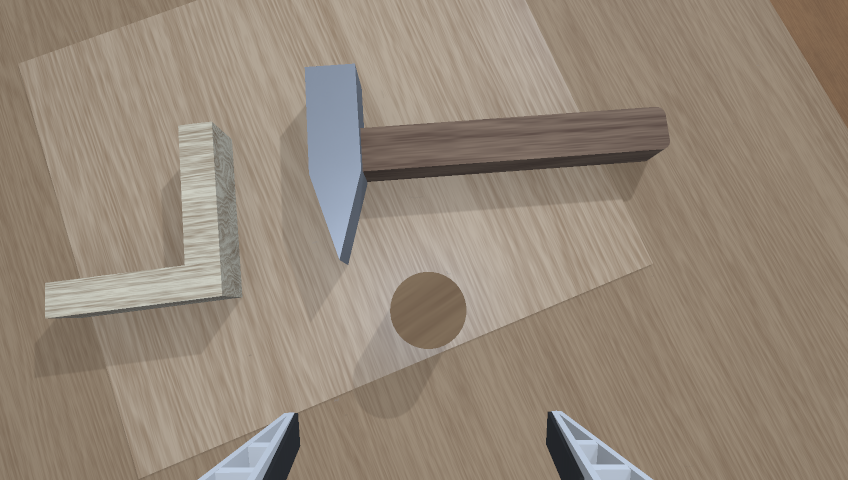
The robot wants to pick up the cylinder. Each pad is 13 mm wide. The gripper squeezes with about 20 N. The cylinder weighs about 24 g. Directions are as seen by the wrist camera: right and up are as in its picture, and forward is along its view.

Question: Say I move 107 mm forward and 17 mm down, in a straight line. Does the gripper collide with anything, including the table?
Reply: Yes.

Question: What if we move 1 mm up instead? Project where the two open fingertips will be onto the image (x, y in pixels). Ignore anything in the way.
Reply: [299, 426] and [546, 424]

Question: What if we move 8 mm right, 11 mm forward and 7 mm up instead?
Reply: [330, 399] and [561, 397]
